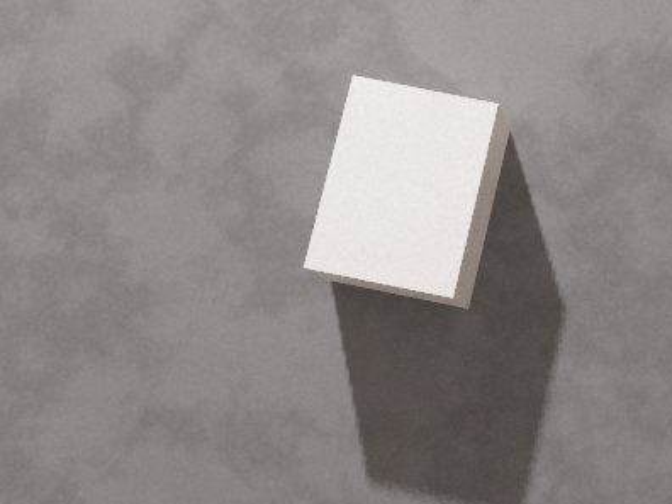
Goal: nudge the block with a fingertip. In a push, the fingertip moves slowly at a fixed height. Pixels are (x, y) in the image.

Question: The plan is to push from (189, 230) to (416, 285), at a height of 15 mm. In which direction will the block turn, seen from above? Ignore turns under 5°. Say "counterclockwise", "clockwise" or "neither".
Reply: counterclockwise
